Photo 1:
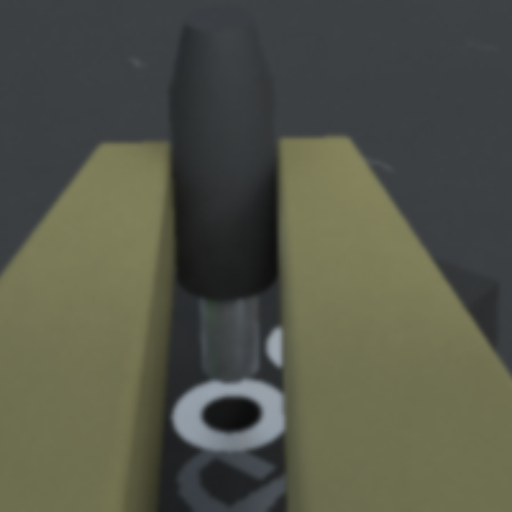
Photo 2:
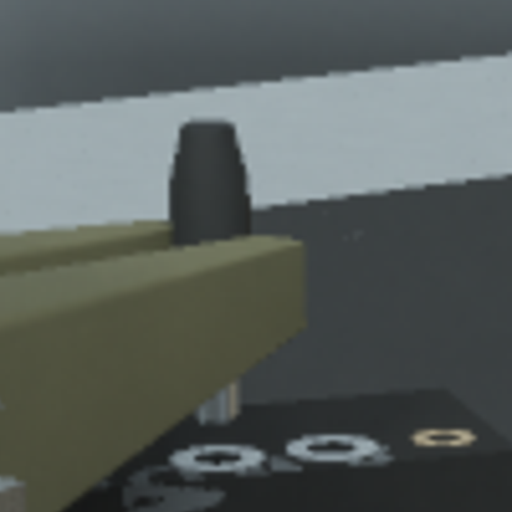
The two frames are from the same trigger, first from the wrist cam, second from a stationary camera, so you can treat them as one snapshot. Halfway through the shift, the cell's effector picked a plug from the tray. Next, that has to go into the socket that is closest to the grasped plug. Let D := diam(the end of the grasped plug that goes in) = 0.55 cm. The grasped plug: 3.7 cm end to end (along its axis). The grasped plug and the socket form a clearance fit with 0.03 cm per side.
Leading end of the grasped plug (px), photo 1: (231, 372)
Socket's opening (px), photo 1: (231, 414)
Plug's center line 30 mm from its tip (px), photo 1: (221, 90)
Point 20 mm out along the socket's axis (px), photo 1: (226, 234)
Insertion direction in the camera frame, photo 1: [0.01, 0.95, 0.31]
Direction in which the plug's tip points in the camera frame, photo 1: [0.01, 0.95, 0.31]
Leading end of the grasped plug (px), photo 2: (216, 420)
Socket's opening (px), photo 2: (218, 458)
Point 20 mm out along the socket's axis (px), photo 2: (213, 301)
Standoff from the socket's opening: 4.9 mm
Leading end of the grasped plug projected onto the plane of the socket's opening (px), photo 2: (217, 458)
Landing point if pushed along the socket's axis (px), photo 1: (232, 415)
